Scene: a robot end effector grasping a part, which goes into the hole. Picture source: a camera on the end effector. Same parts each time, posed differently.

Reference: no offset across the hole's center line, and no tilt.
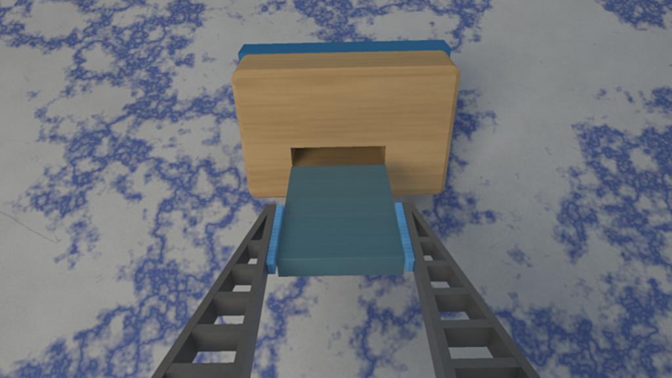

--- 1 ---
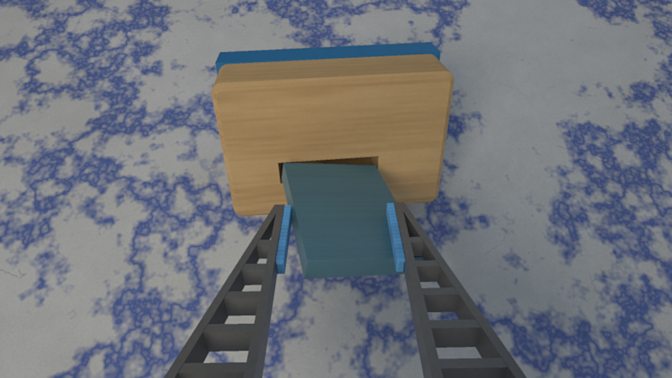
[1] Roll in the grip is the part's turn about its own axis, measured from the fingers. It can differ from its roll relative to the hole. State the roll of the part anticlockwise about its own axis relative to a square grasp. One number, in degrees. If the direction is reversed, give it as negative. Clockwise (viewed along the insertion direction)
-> -11

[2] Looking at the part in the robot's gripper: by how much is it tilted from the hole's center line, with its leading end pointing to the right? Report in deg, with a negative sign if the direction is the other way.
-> -7

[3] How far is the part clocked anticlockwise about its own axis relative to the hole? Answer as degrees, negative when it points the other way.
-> -11

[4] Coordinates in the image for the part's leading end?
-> (329, 171)

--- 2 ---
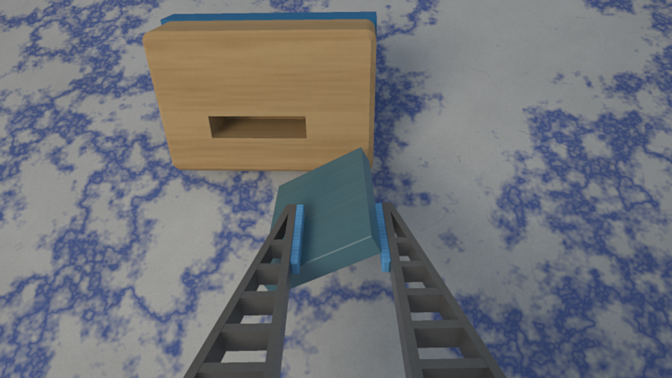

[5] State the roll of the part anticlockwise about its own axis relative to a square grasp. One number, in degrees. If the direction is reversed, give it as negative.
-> +27

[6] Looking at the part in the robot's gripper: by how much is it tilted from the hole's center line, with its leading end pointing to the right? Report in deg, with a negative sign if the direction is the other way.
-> -4

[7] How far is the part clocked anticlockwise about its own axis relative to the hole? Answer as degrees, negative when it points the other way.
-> +27

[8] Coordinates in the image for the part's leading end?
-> (323, 173)

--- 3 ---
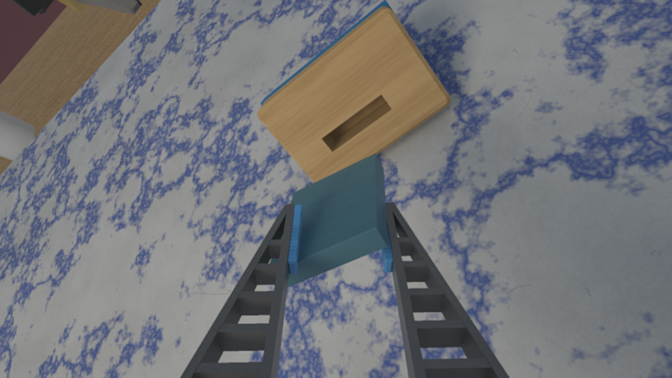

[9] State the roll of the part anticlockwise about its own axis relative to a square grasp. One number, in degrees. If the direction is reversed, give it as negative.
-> +28

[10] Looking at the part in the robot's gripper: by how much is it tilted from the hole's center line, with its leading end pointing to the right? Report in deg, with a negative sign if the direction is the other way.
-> +2

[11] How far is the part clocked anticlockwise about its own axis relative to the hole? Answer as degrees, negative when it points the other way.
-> -8

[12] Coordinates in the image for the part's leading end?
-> (337, 180)

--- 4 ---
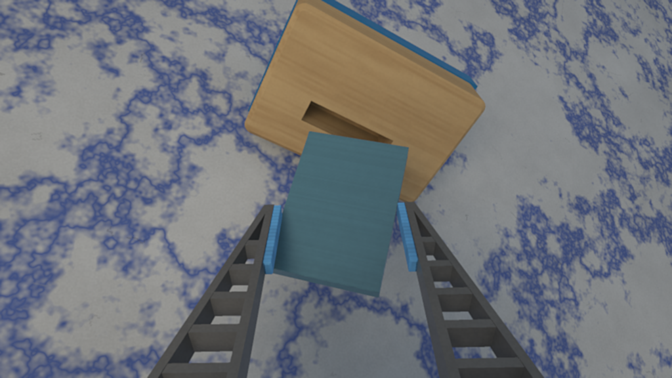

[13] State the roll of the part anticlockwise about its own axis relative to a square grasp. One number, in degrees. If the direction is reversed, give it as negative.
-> +4

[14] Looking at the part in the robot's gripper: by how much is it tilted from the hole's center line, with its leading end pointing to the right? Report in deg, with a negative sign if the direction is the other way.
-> +17

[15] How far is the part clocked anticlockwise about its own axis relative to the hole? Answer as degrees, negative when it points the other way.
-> +29

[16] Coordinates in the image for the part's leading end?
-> (358, 143)

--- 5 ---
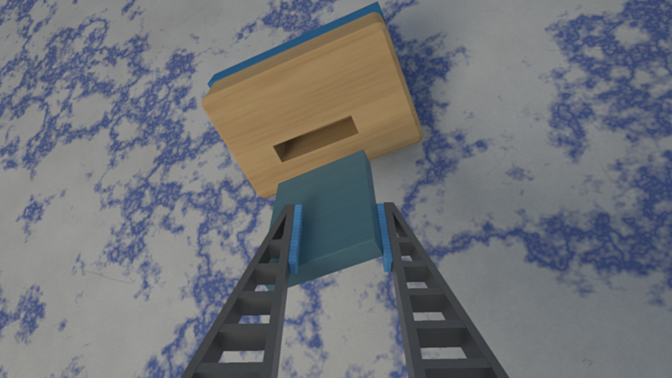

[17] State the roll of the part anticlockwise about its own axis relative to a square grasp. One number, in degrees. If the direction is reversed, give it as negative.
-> +23

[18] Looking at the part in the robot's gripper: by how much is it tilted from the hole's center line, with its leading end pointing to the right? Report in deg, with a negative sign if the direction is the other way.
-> 0

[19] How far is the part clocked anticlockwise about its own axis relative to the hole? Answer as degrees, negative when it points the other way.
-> +2

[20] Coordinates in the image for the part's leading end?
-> (323, 173)

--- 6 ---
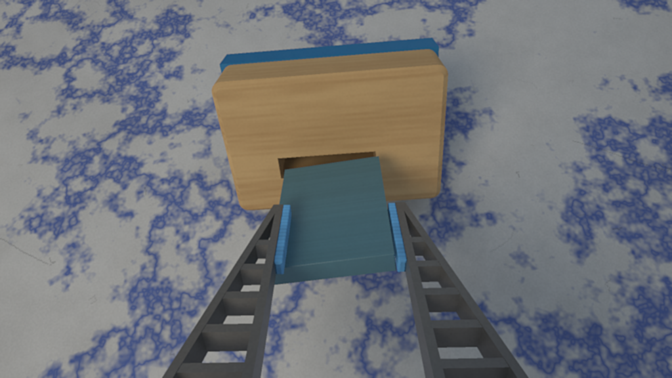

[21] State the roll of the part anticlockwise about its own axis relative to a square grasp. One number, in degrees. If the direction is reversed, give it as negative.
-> +9

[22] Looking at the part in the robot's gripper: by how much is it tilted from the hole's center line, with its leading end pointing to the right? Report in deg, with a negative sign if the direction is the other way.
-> 0

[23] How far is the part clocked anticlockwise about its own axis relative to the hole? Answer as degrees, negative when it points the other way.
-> +5

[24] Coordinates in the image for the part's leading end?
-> (332, 170)
